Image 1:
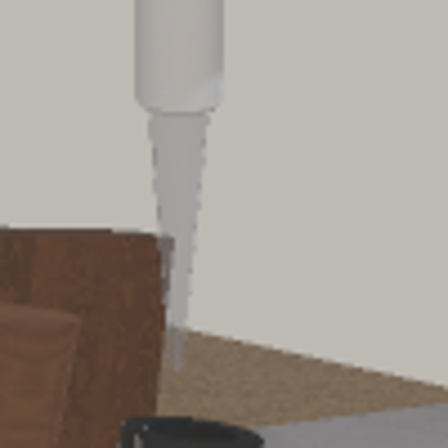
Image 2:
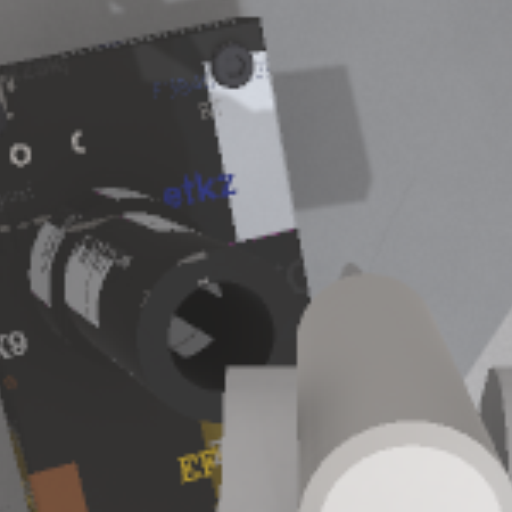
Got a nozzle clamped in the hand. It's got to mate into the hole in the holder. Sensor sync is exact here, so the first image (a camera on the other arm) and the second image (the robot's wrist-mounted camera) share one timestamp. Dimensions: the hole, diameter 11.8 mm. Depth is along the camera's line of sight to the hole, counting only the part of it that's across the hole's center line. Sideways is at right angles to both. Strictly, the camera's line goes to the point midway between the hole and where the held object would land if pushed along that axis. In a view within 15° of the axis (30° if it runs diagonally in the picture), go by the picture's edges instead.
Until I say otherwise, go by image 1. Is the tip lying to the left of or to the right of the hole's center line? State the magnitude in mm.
left, 3.2 mm
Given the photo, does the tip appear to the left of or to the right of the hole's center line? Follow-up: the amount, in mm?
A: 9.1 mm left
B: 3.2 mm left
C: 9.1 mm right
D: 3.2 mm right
B
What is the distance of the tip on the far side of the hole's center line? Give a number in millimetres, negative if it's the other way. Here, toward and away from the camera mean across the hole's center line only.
14.0
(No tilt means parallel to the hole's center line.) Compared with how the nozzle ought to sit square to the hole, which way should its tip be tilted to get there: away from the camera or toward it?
Toward it
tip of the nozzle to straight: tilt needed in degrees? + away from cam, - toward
-18°
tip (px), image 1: (175, 368)
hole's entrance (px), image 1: (192, 431)
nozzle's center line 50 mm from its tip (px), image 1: (179, 19)
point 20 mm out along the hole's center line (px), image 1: (209, 278)
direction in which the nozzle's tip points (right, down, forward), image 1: [-0.01, 0.94, 0.33]
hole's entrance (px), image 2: (222, 337)
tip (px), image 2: (350, 270)
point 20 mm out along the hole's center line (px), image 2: (281, 372)
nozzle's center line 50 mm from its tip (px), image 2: (373, 372)
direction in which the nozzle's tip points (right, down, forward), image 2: [0.00, -0.31, 0.95]
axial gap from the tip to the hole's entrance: 5.6 mm
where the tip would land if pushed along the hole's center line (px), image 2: (331, 263)
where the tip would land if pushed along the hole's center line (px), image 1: (171, 409)
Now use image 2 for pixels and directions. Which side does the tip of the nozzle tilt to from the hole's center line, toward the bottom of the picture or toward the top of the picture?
up
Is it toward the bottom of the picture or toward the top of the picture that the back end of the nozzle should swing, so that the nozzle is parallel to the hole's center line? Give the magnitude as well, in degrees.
up, 9°
